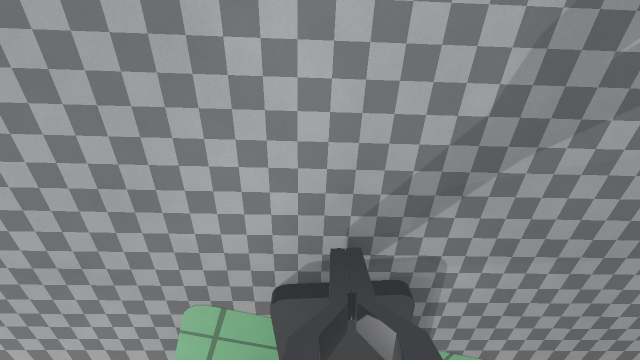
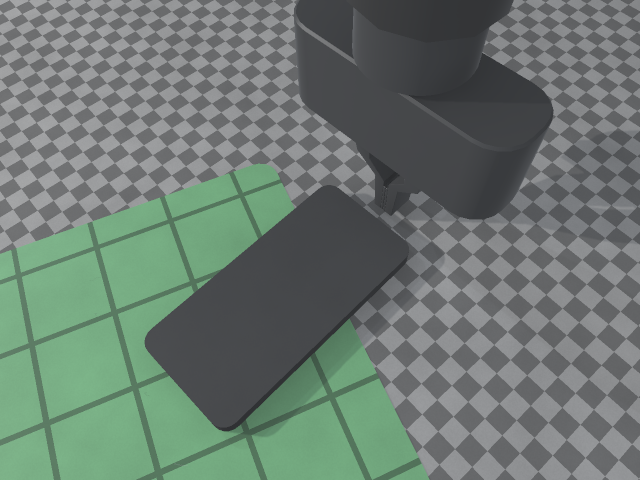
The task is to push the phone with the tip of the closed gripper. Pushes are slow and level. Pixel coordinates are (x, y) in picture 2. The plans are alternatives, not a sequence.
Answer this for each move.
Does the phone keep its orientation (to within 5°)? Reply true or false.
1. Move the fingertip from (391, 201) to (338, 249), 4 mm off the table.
true
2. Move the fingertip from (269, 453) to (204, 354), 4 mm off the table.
false
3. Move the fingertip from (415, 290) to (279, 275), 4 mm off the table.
false
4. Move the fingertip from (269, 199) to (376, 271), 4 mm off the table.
false
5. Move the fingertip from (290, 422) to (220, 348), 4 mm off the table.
false
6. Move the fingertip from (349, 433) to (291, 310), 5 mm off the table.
true
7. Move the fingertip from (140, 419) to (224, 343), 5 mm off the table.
true
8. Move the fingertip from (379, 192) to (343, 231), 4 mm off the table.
true
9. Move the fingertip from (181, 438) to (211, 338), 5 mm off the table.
false
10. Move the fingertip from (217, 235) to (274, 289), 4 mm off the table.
true
